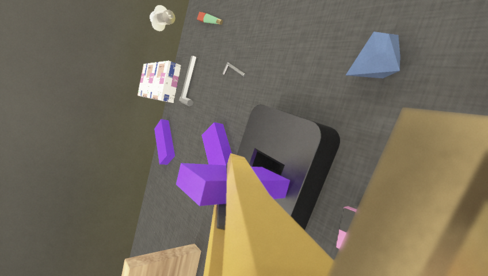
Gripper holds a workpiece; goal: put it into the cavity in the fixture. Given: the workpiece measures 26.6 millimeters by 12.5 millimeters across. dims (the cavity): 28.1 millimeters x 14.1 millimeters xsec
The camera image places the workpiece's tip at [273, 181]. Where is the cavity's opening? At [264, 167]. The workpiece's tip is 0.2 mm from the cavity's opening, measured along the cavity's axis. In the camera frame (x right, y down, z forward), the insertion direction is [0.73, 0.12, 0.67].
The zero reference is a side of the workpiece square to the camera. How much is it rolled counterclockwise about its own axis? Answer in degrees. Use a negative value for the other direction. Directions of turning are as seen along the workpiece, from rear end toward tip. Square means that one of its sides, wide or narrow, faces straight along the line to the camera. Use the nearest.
-22
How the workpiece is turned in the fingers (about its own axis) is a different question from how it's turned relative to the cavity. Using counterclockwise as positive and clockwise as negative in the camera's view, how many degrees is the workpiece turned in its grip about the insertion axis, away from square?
+6°
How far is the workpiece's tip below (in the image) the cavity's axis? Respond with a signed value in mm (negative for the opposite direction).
10.3
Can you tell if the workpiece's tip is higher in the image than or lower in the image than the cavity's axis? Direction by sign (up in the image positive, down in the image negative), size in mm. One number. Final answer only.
-10.3
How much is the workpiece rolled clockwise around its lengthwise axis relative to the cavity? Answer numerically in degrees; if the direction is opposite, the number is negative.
-6
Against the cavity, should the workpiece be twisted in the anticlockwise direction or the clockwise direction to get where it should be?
clockwise
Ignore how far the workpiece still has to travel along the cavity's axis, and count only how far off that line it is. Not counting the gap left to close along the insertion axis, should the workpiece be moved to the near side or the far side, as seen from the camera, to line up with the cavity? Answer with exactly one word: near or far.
far
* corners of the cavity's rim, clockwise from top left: [255, 151], [281, 166], [274, 184], [249, 167]
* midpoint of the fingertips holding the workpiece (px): [229, 178]
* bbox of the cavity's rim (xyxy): [249, 151, 281, 184]
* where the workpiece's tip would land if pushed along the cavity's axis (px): [273, 181]
